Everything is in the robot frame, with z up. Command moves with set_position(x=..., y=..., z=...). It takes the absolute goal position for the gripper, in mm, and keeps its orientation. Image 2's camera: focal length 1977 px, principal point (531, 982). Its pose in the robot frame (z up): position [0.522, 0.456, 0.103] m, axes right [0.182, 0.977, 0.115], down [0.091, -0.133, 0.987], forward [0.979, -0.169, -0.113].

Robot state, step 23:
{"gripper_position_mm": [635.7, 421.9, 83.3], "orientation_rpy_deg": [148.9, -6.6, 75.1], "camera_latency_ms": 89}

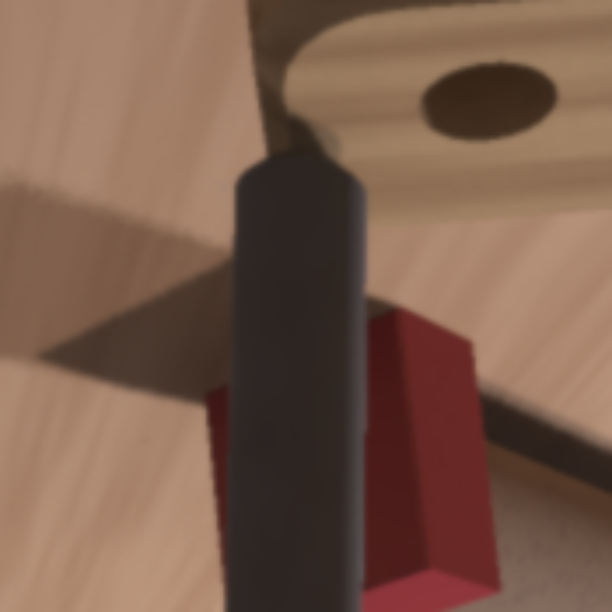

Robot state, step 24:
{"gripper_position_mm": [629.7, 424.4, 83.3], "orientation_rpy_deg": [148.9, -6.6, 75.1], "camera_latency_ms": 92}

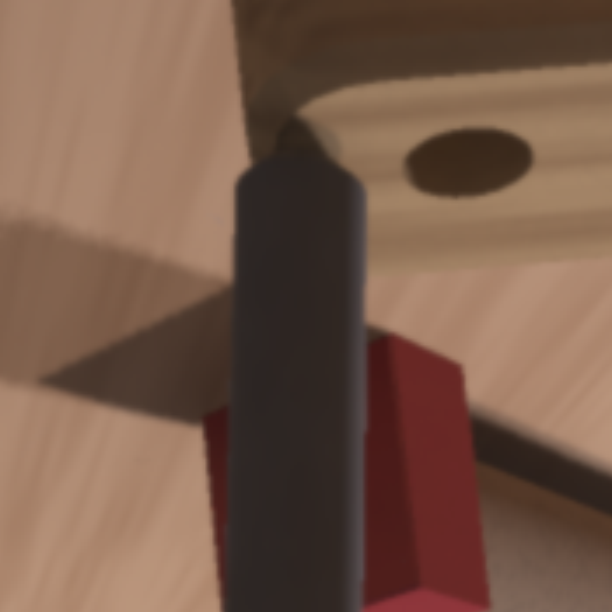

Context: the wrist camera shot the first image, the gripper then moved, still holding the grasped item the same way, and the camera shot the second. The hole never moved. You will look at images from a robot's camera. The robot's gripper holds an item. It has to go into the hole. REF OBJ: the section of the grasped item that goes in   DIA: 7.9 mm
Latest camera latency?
92 ms

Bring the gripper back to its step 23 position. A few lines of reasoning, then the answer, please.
Now at [629.7, 424.4, 83.3]
Move by [6.0, -2.5, 0.0]
x: 629.7 + 6.0 = 635.7
y: 424.4 - 2.5 = 421.9
z: 83.3 + 0.0 = 83.3
So: set_position(x=635.7, y=421.9, z=83.3)
